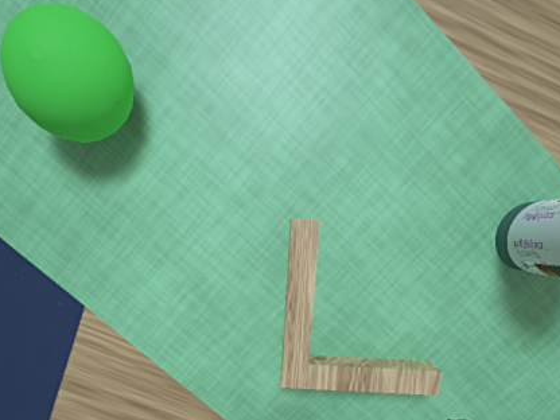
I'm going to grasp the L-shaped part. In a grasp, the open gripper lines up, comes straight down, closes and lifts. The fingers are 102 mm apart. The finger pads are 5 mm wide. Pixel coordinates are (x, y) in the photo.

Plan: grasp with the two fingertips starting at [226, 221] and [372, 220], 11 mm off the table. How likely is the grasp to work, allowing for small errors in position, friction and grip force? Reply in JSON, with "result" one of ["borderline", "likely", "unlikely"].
{"result": "likely"}
